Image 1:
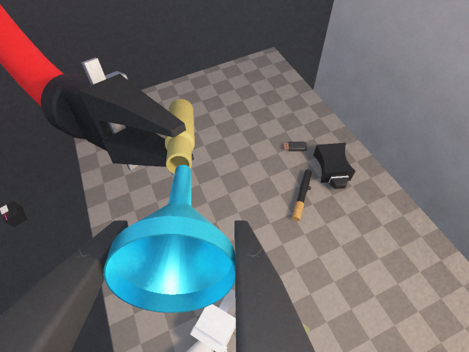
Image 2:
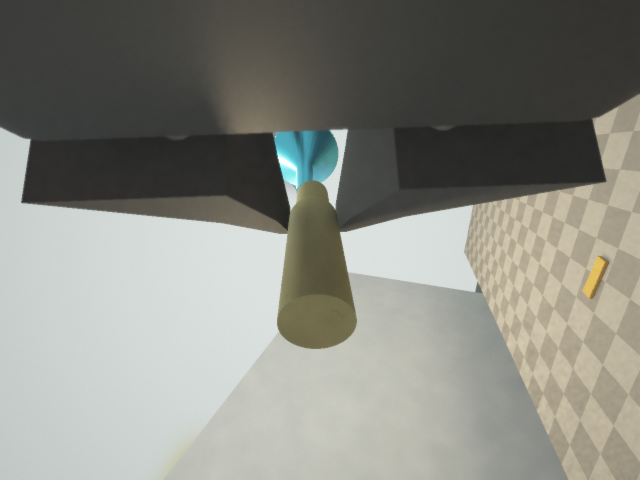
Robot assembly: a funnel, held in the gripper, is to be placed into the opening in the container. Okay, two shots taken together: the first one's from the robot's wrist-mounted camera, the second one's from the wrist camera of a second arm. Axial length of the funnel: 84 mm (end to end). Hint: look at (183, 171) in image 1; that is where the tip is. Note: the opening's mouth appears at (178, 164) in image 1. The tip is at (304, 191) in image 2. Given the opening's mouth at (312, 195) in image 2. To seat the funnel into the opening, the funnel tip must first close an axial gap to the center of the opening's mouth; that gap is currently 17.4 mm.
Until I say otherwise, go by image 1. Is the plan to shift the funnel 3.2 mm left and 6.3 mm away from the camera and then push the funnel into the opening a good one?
No. Tilt the funnel's rear end 3 degrees right, pivoting on its tip. Then make that move, and slide it straight in.
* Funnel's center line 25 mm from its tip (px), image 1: (180, 194)
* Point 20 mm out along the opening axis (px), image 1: (178, 180)
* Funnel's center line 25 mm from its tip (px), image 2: (304, 177)
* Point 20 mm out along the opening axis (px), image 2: (311, 183)
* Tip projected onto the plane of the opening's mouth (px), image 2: (304, 202)
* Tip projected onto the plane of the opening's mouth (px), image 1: (183, 157)
